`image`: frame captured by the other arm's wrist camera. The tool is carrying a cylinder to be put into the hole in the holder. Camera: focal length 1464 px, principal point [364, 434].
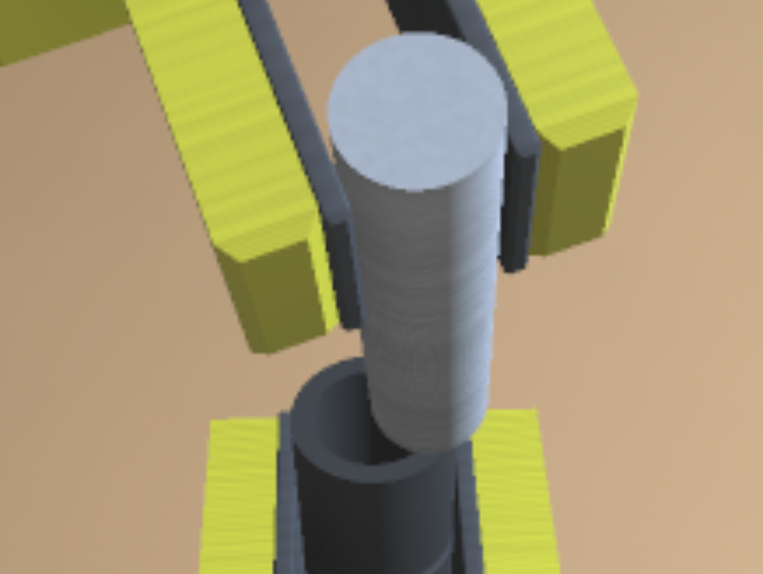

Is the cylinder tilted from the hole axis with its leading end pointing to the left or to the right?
right
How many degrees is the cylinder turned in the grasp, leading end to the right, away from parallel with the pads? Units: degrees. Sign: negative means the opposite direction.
0
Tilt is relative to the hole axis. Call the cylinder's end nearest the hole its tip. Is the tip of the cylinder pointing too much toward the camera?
No
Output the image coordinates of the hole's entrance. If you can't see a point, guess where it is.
[373, 416]
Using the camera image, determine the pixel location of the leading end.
[429, 397]
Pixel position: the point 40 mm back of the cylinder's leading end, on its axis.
[419, 158]
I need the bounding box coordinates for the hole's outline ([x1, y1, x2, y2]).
[312, 371, 434, 464]
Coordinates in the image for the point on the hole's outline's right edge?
[434, 416]
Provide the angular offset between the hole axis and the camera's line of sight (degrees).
40°
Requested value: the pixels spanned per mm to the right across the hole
11.6
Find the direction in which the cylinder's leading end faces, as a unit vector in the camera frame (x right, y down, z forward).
[0.06, 0.32, 0.94]
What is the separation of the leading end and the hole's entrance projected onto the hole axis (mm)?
3.0 mm
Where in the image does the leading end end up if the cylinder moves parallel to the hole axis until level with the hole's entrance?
[428, 420]
